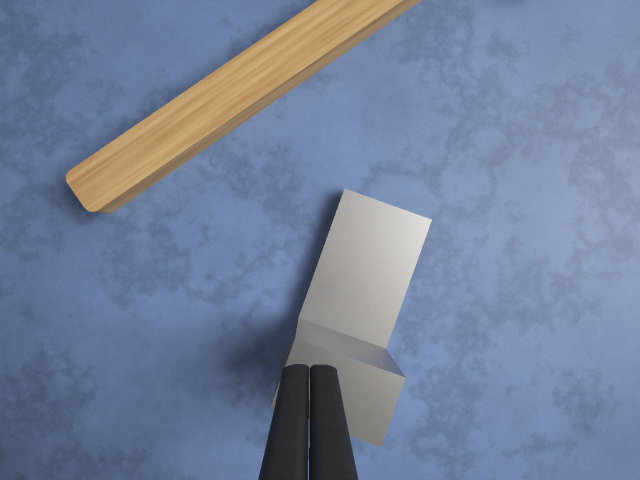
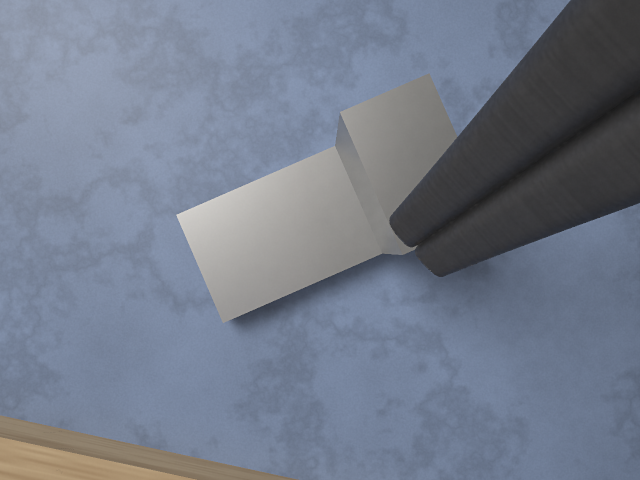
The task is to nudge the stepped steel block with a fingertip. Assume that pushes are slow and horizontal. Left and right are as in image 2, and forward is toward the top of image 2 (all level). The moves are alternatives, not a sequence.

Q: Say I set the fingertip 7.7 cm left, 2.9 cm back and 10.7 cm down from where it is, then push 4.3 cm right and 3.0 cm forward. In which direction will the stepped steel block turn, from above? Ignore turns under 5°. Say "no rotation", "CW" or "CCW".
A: no rotation

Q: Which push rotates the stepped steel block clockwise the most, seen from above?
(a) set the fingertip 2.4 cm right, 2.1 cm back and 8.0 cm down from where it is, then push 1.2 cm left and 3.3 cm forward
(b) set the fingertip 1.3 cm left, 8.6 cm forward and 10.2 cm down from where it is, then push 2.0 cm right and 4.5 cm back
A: (b)

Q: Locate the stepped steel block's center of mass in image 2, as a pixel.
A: (361, 196)

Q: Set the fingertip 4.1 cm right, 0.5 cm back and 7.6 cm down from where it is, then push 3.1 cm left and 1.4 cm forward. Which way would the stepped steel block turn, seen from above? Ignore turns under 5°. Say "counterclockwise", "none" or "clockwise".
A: counterclockwise

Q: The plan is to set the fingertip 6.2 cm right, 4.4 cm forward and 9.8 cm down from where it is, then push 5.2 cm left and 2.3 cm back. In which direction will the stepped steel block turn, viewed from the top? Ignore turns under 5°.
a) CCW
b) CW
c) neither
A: c

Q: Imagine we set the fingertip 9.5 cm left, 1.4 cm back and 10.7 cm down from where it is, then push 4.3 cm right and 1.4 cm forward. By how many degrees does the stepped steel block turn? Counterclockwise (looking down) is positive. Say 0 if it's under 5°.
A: 0

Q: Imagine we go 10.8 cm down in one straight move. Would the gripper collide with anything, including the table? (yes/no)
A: yes

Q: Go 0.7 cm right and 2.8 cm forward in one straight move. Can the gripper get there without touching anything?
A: Yes
